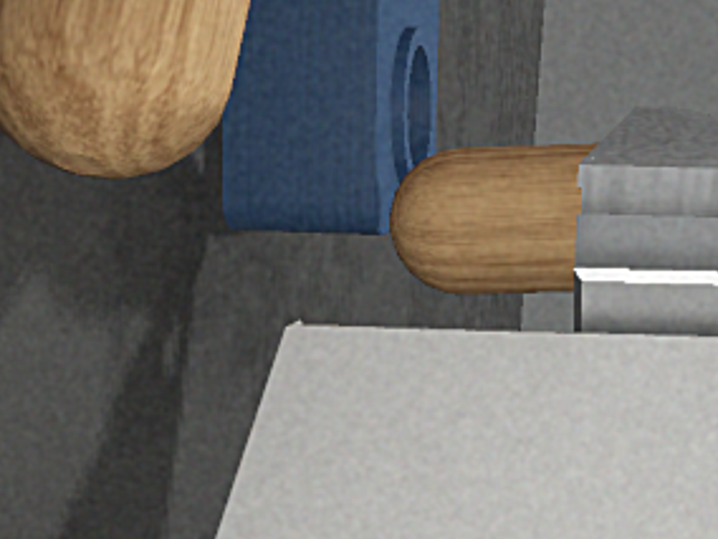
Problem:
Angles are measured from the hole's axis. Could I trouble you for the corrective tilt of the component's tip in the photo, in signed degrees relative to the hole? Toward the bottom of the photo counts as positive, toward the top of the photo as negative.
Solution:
-4°
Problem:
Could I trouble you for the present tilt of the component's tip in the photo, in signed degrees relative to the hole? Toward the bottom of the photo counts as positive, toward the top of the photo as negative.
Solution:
+4°
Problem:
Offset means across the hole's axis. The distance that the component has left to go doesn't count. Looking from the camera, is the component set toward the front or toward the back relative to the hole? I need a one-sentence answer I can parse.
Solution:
It is set toward the front.
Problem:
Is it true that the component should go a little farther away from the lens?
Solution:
Yes
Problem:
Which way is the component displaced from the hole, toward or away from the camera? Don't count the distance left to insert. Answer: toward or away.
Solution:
toward
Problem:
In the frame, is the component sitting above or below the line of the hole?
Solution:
Below
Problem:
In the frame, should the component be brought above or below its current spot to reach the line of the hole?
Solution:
Above
